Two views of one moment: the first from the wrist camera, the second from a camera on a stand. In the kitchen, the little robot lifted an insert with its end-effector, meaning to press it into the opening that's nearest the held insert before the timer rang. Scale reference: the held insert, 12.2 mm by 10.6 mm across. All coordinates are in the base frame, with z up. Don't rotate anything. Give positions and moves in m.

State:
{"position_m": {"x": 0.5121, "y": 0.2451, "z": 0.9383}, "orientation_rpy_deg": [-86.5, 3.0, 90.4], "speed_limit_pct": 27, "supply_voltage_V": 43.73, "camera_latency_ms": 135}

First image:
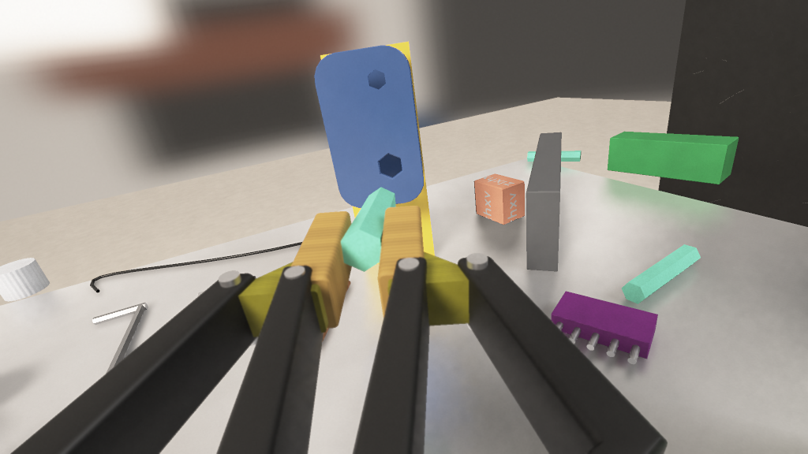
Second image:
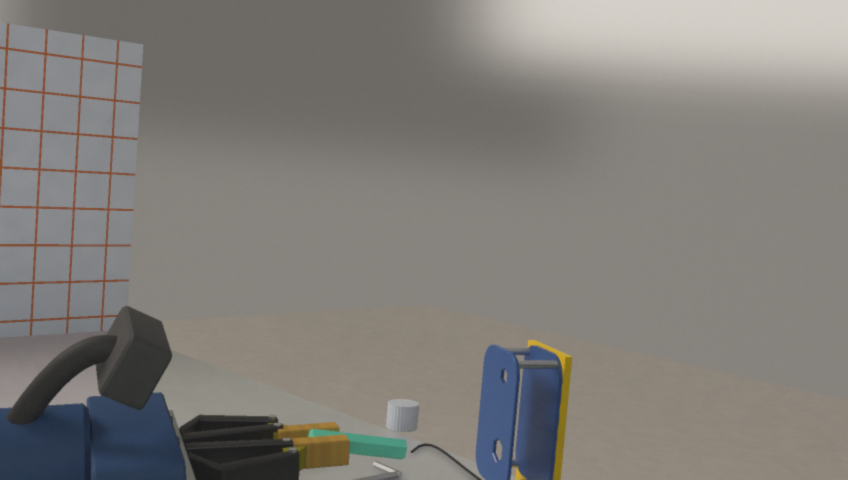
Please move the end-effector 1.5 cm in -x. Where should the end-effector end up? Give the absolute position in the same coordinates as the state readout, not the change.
{"x": 0.4971, "y": 0.2451, "z": 0.9383}
